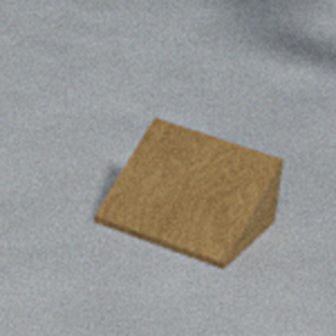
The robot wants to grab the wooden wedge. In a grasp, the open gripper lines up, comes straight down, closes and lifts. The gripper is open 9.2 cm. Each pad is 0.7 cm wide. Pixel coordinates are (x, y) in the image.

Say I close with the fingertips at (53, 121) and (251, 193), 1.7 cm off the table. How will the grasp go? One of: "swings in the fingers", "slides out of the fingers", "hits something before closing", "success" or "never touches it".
hits something before closing
